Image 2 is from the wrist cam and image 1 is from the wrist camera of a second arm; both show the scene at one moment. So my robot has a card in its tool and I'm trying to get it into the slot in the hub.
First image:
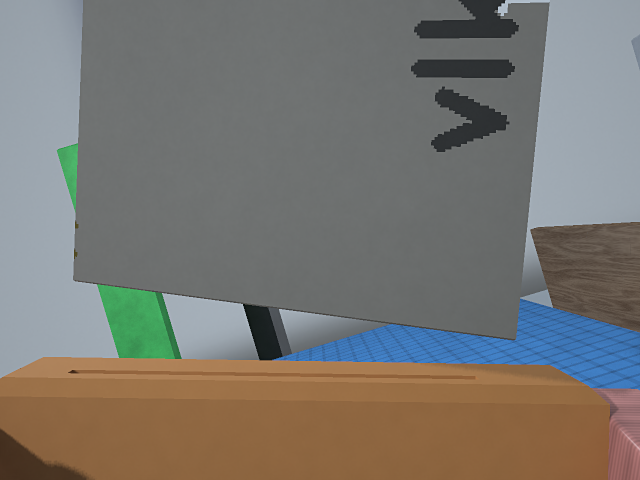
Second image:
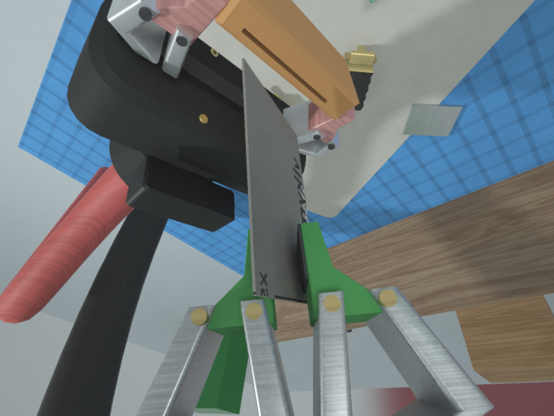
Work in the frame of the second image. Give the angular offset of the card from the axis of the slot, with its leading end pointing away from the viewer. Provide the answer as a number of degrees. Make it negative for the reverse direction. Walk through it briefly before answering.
If it were straight, the card would be seen about 42° from end-on
It's seen about 47° from end-on
Its tail end leans 47 - 42 = 5° away from the viewer, so its leading end points toward the viewer
Answer: -5
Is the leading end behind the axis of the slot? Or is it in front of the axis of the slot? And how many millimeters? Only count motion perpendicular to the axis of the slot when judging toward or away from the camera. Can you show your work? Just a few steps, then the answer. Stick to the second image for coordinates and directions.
The second image: leading end at (273,103), slot at (290,71)
The first image: leading end at (269,307), slot at (275,374)
Let g be the gap along the axis, d the offset away from the second image's camera, and s the offset to the right in the second image
s ≈ -9.5 mm
In the second image it looks 11.2 mm out along the axis: 0.61 g + 0.79 d + 0.04 s = 11.2
In the first image it looks 7.6 mm out along the axis: 0.97 g - 0.15 d + 0.19 s = 7.6
Solving: g = 10.7 mm, d = 6.4 mm
Answer: Behind, 6.4 mm
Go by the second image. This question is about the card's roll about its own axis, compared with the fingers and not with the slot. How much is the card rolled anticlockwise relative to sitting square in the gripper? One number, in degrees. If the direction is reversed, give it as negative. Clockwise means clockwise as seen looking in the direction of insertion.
+23
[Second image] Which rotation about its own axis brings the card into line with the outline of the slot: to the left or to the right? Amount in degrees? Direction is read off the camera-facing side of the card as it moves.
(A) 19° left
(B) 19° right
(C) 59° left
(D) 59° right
A
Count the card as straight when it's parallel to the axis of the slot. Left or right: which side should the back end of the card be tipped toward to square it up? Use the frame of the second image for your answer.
Right
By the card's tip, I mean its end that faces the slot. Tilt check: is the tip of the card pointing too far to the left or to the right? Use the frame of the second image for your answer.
right
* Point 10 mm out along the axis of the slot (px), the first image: (277,300)
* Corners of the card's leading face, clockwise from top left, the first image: (82,282), (86,281), (501,337), (501,339)
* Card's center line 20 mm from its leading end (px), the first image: (281,131)
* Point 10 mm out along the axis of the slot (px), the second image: (293,86)
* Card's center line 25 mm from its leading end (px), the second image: (278,149)
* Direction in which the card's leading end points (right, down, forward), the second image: [-0.07, -0.91, 0.40]
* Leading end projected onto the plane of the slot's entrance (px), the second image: (271,87)
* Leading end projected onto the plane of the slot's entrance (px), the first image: (267,399)
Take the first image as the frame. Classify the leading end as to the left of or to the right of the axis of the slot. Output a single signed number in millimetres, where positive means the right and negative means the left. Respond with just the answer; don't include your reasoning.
-0.9
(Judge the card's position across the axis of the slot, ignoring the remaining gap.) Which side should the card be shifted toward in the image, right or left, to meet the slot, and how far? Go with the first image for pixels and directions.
Right, 0.9 mm
